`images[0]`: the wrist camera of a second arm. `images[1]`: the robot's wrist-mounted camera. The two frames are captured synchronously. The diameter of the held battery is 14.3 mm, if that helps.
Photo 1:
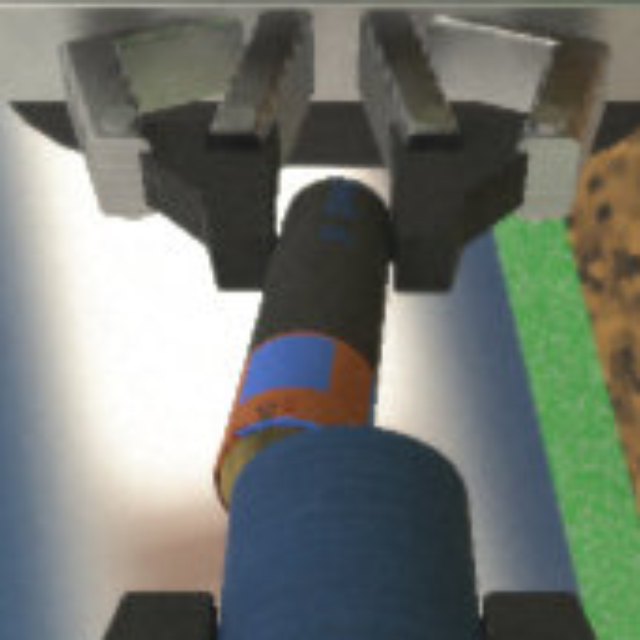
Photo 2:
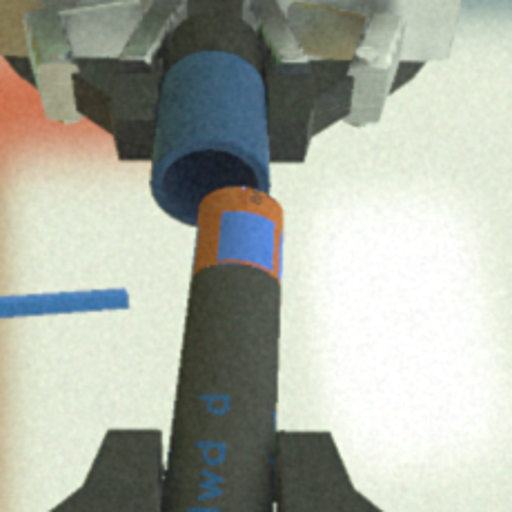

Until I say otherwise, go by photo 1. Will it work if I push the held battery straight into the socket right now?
Not yet. Tilt the held battery's rear end 4.8° left and 11.5° to the near side, pivoting on its tip. Move the held battery 5.3 mm right and 2.3 mm to the near side. Then push it straight in.

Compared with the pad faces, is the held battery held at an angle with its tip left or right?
Left
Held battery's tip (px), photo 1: [290, 485]
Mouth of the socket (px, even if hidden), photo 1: [349, 502]
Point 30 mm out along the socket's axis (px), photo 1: [349, 270]
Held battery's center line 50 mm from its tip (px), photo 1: [337, 224]
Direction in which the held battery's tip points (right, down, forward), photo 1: [-0.08, 0.37, -0.93]
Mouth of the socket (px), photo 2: [210, 187]
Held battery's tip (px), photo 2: [241, 211]
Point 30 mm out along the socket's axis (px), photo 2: [205, 333]
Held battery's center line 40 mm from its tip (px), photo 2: [220, 462]
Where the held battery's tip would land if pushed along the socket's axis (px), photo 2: [241, 196]
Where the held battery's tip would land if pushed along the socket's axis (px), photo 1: [288, 518]

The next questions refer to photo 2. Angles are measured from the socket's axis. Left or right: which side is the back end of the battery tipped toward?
Left
